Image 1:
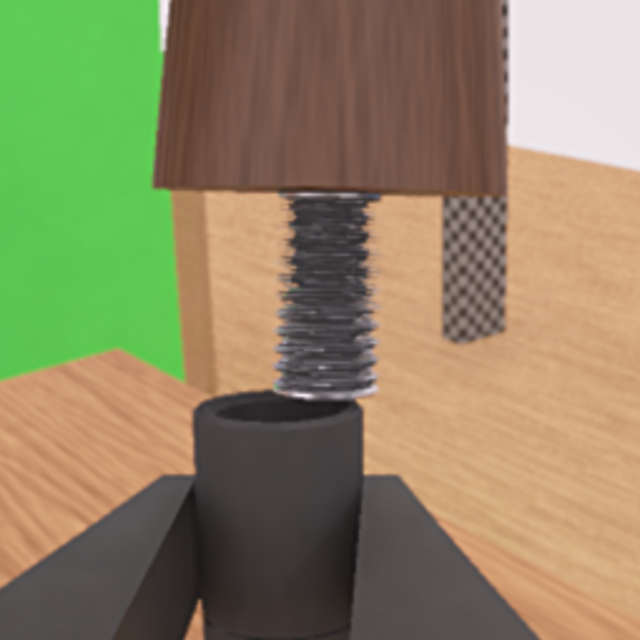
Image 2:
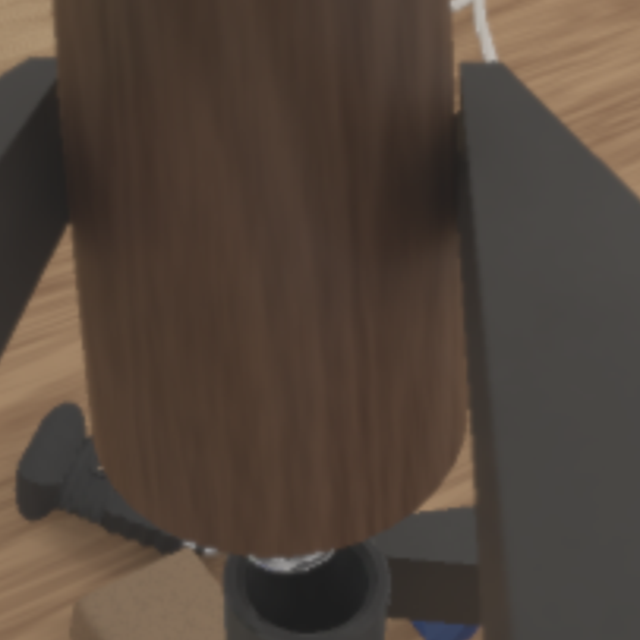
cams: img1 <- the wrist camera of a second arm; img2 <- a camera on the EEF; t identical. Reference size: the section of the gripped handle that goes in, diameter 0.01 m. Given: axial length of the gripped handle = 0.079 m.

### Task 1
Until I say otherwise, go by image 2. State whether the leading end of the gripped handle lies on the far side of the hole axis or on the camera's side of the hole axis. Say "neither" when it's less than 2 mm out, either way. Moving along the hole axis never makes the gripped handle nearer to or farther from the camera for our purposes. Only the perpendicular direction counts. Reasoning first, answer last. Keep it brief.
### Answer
Image 2: tip at (289, 533), hole at (306, 576)
Image 1: tip at (325, 393), hole at (277, 405)
Let g be the gap along the axis, d the offset away from image 2's camera, and s the offset to the right in image 2
s ≈ -1.8 mm
In image 2 it looks 4.0 mm out along the axis: 0.55 g + 0.84 d + 0.01 s = 4.0
In image 1 it looks 1.0 mm out along the axis: 0.98 g - 0.01 d - 0.22 s = 1.0
Solving: g = 0.7 mm, d = 4.4 mm
So: Far side
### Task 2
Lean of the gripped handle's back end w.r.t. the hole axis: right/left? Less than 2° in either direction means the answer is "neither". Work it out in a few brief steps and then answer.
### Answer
Tip at (289, 533)
50 mm back along its center line: (258, 109)
If it were straight, that would be at (300, 124)
The difference has a component of 42.8 px left
At about 14.09 px/mm, that's 42.8 / 14.09 = 3.0 mm
Its back end leans asin(3.0 / 50) = 3° that way, so its tip points right
So: Left
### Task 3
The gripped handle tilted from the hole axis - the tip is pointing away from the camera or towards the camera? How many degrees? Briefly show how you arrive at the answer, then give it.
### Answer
Tip at (289, 533)
50 mm back along its center line: (258, 109)
If it were straight, that would be at (300, 124)
The difference has a component of 14.1 px away from the camera
At about 8.91 px/mm, that's 14.1 / 8.91 = 1.6 mm
Its back end leans asin(1.6 / 50) = 2° that way, so its tip points towards the camera
So: Towards, 2°
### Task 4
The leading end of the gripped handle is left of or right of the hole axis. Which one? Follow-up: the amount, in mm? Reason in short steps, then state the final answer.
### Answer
Tip at (289, 533), hole at (306, 576)
Gap along the axis ≈ 0.7 mm
Pushed straight in, it lands at (289, 538)
Its miss has a component of 18.9 px left
Scale that way ≈ 10.76 px/mm
Offset = 18.9 / 10.76 = 1.8 mm
So: Left, 1.8 mm
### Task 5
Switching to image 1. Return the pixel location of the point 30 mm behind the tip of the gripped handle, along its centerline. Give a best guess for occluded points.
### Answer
(333, 63)
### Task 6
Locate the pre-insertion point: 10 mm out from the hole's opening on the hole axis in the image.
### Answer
(275, 295)
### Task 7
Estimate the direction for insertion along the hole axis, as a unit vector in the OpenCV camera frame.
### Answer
[0.00, 0.98, 0.22]
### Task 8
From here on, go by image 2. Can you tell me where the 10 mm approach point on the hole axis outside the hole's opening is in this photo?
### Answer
(309, 515)
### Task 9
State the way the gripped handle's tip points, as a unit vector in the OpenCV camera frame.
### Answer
[0.00, 0.84, 0.55]
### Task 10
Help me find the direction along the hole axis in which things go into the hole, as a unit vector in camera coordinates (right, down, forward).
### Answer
[-0.07, 0.82, 0.57]
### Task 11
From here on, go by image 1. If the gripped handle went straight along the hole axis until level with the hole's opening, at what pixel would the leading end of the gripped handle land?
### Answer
(325, 400)
